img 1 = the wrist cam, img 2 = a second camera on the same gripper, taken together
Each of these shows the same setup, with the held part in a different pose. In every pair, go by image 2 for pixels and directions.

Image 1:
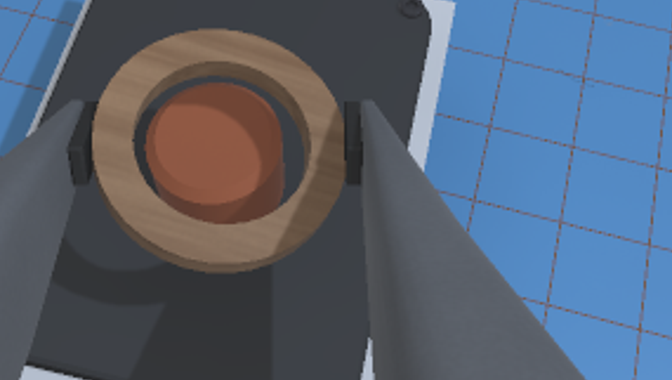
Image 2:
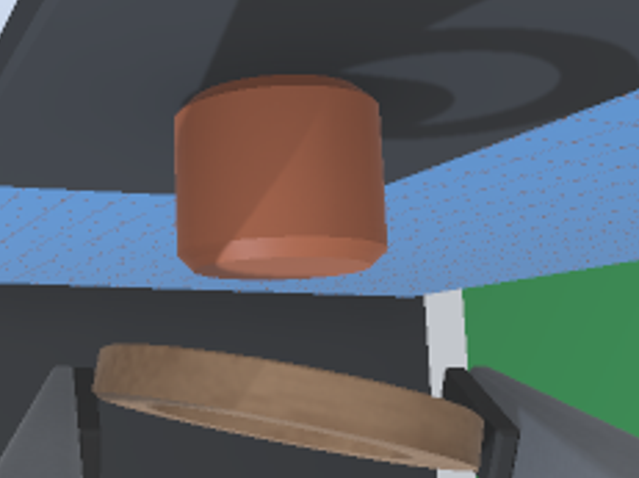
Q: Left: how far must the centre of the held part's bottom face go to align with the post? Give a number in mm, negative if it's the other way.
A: -0.4
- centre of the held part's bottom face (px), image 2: (281, 385)
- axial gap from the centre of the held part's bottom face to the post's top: 14.4 mm

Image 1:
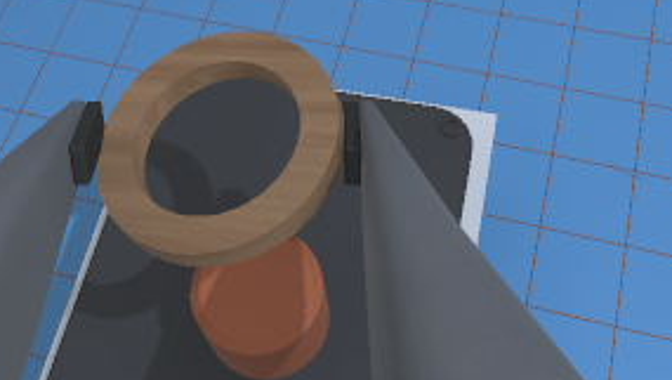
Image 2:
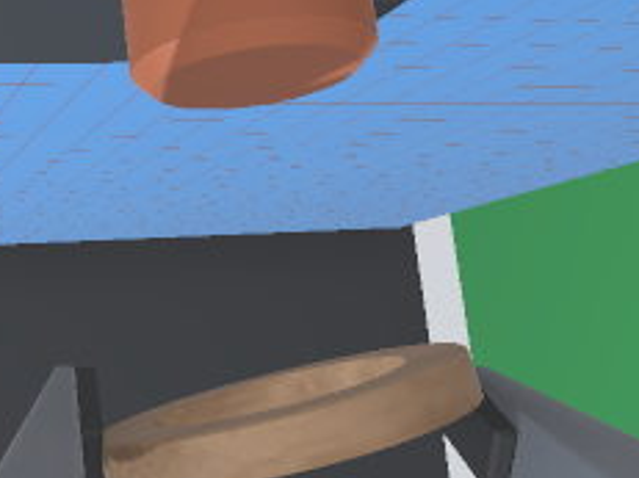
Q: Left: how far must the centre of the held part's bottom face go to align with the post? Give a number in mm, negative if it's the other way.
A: -1.9
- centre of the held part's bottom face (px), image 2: (273, 391)
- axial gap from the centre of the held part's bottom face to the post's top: 32.4 mm
